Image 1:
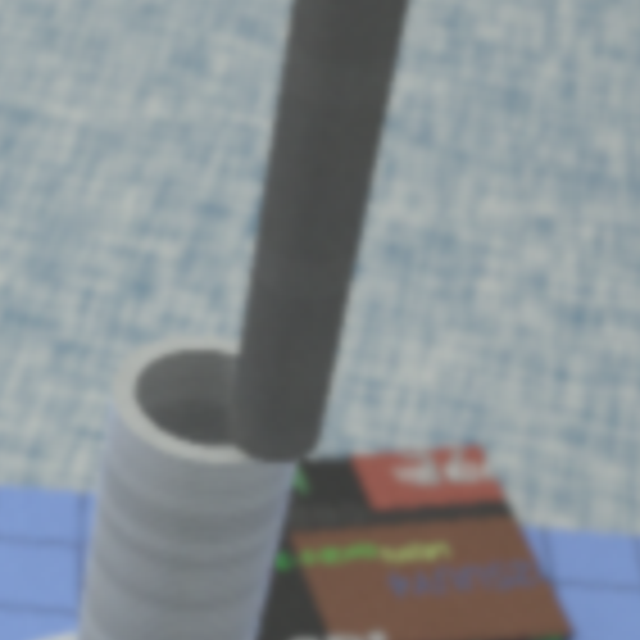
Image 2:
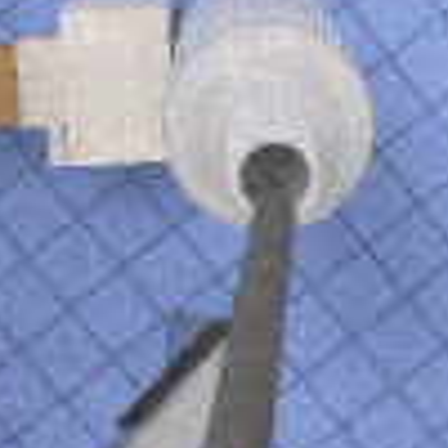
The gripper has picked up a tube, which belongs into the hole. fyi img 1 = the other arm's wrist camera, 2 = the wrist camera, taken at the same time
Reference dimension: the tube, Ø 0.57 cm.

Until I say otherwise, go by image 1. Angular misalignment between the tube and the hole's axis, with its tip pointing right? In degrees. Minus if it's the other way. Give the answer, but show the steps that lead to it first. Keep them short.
Tip at (273, 430)
20 mm back along its center line: (322, 157)
If it were straight, that would be at (336, 148)
The difference has a component of 12.0 px left
At about 19.02 px/mm, that's 12.0 / 19.02 = 0.6 mm
Its rear end leans asin(0.6 / 20) = 2° that way, so its tip points right
So: 2
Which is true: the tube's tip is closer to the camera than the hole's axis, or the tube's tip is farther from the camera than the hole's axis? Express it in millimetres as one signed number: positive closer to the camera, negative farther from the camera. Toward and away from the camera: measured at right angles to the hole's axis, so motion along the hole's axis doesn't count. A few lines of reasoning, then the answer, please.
Tip at (273, 430), hole at (209, 396)
Gap along the axis ≈ 0.3 mm
Pushed straight in, it lands at (272, 434)
Its miss has a component of 25.6 px closer to the camera
Scale that way ≈ 10.6 px/mm
Offset = 25.6 / 10.6 = 2.4 mm
So: 2.4
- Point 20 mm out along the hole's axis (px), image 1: (262, 115)
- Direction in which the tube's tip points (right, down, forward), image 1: [0.00, 0.65, 0.76]
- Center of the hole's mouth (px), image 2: (275, 177)
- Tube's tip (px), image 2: (274, 214)
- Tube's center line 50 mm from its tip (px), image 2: (258, 312)
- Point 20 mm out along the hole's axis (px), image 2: (279, 209)
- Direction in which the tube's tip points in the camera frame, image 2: [0.02, -0.24, 0.97]
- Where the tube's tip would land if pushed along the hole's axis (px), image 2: (274, 213)
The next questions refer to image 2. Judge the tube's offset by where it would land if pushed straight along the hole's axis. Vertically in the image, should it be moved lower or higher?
Higher
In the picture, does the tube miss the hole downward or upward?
It misses downward in the picture.
